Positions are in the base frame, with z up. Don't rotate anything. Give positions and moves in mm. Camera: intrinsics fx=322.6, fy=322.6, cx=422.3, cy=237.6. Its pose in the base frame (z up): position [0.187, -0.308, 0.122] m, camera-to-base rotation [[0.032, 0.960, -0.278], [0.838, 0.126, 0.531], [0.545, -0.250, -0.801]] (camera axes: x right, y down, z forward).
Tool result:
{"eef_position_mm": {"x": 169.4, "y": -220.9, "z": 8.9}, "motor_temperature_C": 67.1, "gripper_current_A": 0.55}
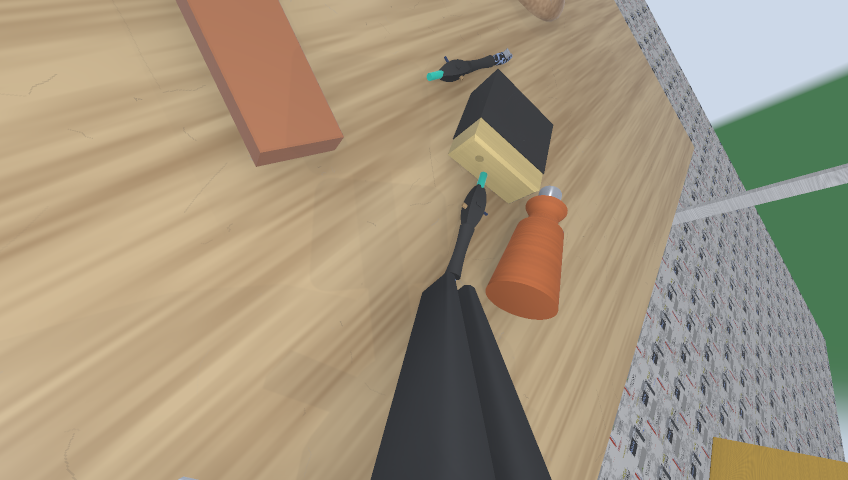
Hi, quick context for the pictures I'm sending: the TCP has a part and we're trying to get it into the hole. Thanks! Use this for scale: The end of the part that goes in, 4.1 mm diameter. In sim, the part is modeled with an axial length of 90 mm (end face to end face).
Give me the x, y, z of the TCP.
{"x": 169.4, "y": -220.9, "z": 8.9}
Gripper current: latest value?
0.55 A
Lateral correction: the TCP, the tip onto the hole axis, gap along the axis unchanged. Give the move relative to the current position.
{"x": -3.5, "y": -7.9, "z": 4.9}
